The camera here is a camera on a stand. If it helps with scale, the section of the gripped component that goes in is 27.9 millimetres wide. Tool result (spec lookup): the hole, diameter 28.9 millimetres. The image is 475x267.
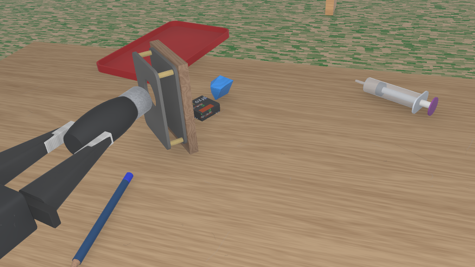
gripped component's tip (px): [141, 98]
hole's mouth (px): [149, 93]
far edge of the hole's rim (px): [146, 94]
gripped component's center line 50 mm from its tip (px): [106, 122]
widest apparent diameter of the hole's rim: 29 px
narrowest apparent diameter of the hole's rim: 7 px
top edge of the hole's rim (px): [145, 80]
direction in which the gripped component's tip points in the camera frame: [0.47, -0.51, 0.72]
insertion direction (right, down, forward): [0.86, -0.32, 0.40]
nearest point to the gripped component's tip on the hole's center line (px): [141, 96]
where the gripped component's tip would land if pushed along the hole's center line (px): [150, 95]

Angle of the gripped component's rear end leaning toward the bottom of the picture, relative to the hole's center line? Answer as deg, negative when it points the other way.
13.8

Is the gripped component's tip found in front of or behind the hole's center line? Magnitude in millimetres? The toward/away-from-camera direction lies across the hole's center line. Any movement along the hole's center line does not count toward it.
Unclear from this view: probably between 2.0 mm in front and 15.0 mm behind. I'd look again from closer, or from another side.

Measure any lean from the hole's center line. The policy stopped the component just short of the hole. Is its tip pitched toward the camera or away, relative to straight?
Its tip is pitched away from the camera.
